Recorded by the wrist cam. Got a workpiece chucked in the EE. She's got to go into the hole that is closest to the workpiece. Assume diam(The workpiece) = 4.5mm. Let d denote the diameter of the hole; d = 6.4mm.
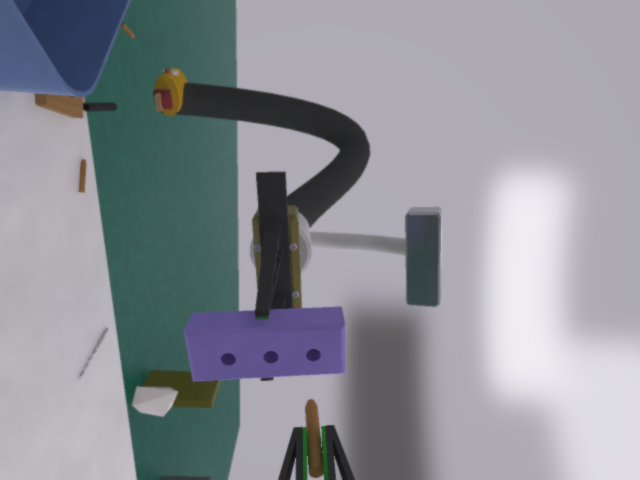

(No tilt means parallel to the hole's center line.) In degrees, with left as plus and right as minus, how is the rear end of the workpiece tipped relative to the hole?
-2°

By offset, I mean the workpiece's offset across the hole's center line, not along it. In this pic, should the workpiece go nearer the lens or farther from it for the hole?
Farther

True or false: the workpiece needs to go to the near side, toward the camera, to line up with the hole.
False

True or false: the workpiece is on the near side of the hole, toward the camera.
True

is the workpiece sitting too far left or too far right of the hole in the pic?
too far left
